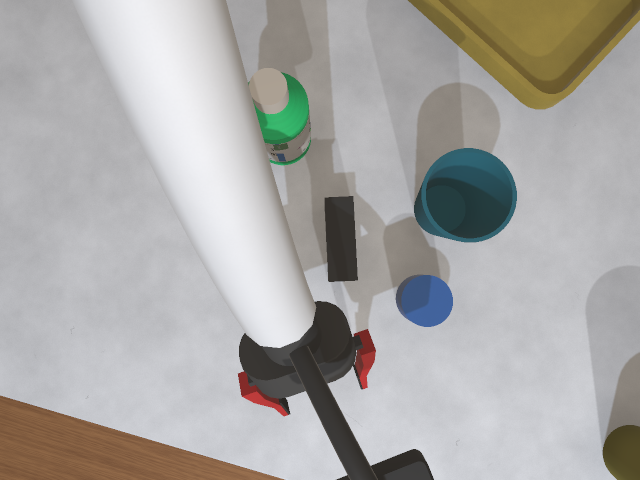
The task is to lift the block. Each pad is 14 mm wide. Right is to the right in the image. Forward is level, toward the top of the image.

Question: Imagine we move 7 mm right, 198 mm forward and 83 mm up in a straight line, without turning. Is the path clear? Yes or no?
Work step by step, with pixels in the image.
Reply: Path of the gripper's tip: (323, 395) to (333, 161)
Height above the table: 27 mm to 110 mm
Nothing is in the way.
Answer: Yes
